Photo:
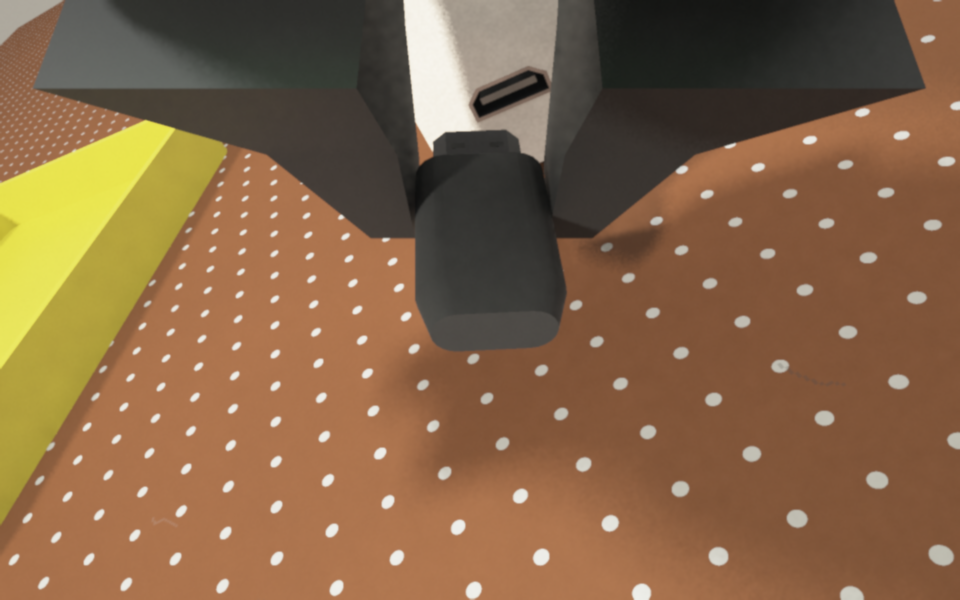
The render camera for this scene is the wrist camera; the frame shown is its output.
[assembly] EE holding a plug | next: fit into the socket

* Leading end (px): [475, 141]
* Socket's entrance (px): [508, 92]
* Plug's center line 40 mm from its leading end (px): [494, 324]
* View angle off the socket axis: 26°
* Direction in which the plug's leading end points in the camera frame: [-0.07, -0.72, 0.69]
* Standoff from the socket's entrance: 22.0 mm
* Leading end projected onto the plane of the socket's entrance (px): [473, 81]
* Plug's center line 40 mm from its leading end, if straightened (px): [482, 307]
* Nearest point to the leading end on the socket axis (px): [515, 152]

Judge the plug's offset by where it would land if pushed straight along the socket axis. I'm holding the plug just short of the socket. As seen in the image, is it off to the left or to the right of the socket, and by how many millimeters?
To the left, 6.4 mm

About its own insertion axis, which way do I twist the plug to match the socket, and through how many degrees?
Counterclockwise, through 24 degrees.

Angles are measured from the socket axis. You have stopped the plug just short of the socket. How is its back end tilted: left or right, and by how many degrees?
Right, 2°

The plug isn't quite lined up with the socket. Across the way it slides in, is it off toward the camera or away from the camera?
toward

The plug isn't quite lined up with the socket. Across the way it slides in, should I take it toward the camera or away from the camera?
away

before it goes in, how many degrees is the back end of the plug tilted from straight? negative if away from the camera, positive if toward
-5°

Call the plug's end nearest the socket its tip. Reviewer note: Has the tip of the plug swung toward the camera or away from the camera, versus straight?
The tip has swung 5° toward the camera.
